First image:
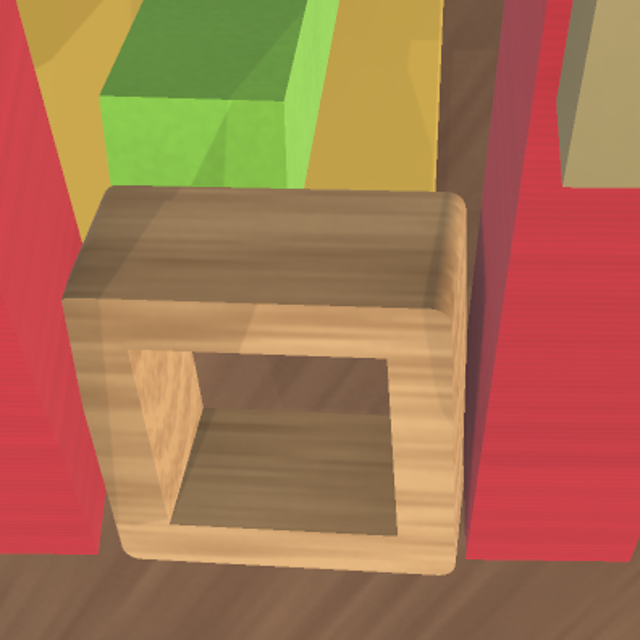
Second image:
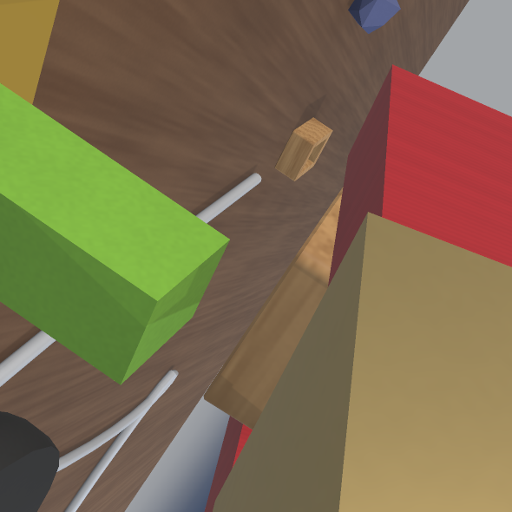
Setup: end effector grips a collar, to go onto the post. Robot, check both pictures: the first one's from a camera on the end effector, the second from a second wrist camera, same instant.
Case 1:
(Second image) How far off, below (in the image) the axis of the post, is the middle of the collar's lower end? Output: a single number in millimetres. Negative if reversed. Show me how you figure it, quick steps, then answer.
Leading end at (292, 262), post at (177, 310)
Gap along the axis ≈ 7.0 mm
Pushed straight on, it lands at (239, 226)
Its miss has a component of 104.5 px toward the top of the picture
Scale that way ≈ 9.56 px/mm
Offset = 104.5 / 9.56 = 10.9 mm
Answer: -10.9

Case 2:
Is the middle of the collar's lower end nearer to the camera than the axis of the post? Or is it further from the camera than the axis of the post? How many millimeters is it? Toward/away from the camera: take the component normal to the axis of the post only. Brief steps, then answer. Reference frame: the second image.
The second image: leading end at (292, 262), post at (177, 310)
The first image: leading end at (297, 329), post at (198, 182)
Let g be the gap along the axis, d the offset away from the second image's camera, and s the offset downward in the second image
s ≈ -10.9 mm
In the second image it looks 6.8 mm out along the axis: 0.98 g + 0.21 d + 0.01 s = 6.8
In the first image it looks 7.6 mm out along the axis: 0.5 g + 0.79 d - 0.35 s = 7.6
Solving: g = 7.0 mm, d = 0.4 mm
Answer: 0.4 mm further

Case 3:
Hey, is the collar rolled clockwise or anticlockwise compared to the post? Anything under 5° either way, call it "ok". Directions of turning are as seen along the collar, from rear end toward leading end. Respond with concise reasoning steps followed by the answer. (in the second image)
Across its leading end, its midline runs from (249, 327) to (343, 186)
Matched to the post, that would run from (247, 330) to (345, 183)
So it's rolled about 3° anticlockwise
Answer: ok

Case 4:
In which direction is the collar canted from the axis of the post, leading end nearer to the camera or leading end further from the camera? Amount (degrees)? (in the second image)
7° nearer

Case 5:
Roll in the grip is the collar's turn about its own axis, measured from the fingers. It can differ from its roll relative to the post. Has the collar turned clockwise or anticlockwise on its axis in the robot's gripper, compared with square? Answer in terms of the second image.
Anticlockwise

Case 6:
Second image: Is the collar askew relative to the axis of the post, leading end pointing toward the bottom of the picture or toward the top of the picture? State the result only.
Down

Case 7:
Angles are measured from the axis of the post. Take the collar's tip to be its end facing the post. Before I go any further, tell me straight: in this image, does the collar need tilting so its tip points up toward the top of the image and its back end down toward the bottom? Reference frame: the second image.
Yes

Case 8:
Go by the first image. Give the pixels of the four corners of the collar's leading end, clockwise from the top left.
(101, 182), (466, 189), (467, 455), (161, 442)

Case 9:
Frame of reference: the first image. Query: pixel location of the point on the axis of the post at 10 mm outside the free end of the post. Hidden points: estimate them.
(176, 254)

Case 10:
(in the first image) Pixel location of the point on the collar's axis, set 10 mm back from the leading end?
(275, 424)

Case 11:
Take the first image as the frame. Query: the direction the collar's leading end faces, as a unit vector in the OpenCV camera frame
[0.12, -0.73, 0.67]

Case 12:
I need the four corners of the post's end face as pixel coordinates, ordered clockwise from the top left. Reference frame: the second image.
(157, 301), (230, 239), (192, 317), (120, 385)

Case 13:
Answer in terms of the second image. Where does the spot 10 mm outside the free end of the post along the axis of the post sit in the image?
(254, 363)

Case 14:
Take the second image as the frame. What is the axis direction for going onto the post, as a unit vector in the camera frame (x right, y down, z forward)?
[-0.83, -0.56, 0.04]

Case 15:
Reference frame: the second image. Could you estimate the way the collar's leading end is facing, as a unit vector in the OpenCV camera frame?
[-0.83, -0.56, -0.08]

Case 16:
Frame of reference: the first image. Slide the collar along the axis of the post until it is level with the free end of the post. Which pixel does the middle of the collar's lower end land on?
(306, 277)

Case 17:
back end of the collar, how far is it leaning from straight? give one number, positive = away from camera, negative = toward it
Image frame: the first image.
+7°

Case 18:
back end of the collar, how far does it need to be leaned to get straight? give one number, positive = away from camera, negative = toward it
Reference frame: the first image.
-7°
